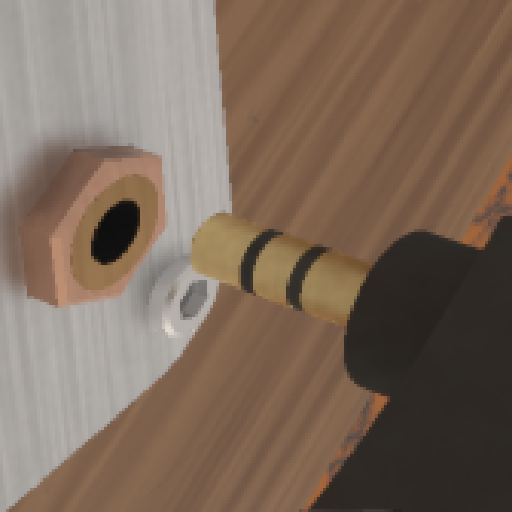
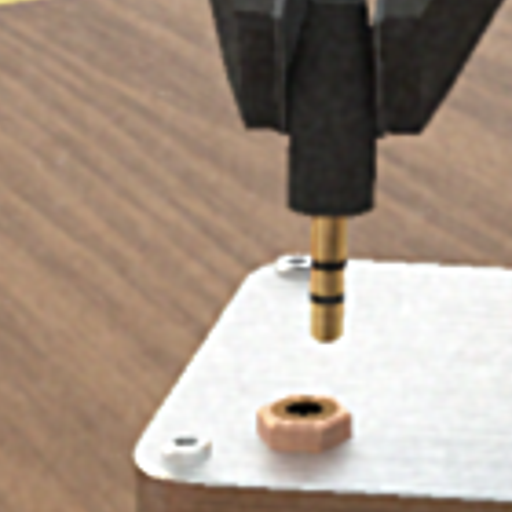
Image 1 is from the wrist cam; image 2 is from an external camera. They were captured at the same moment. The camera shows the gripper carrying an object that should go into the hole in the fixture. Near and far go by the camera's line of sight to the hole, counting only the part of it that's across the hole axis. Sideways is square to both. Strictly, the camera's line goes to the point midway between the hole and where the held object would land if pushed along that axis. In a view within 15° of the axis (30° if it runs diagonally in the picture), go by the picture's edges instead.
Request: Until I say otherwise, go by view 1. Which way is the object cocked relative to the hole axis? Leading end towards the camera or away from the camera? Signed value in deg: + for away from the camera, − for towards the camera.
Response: 1
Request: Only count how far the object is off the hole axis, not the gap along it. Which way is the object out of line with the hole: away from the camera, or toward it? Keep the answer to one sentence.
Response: It is out of line toward the camera.
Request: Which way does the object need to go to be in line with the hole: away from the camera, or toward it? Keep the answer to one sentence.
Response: It needs to go away from the camera.
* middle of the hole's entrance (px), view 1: [115, 231]
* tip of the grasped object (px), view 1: [205, 240]
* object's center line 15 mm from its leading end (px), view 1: [410, 313]
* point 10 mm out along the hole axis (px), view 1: [245, 279]
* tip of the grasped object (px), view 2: [325, 339]
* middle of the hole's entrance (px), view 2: [304, 409]
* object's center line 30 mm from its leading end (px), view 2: [336, 46]
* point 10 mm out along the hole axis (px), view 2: [305, 314]
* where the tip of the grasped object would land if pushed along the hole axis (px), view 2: [325, 409]
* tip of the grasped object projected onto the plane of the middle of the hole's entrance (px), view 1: [110, 205]
